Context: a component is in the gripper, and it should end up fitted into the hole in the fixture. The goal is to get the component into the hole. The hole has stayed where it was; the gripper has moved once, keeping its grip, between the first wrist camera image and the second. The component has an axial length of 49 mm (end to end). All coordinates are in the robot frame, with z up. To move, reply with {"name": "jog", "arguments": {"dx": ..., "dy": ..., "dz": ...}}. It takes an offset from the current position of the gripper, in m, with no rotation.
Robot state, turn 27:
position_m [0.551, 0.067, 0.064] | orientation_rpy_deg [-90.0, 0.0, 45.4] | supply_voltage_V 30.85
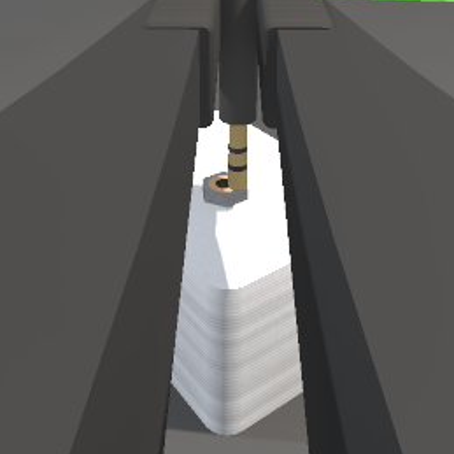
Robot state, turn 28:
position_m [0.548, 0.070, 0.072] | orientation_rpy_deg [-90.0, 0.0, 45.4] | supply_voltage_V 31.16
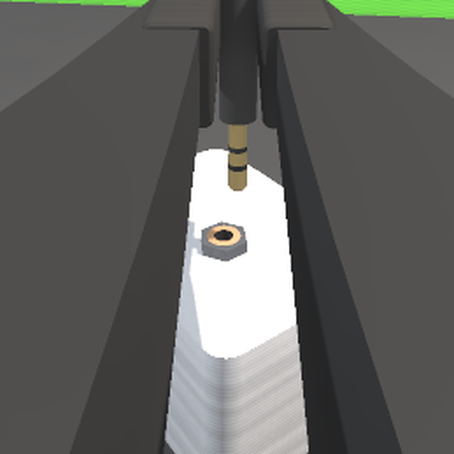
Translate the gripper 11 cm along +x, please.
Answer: {"name": "jog", "arguments": {"dx": 0.110, "dy": 0.000, "dz": 0.000}}

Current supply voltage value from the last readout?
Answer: 31.16 V
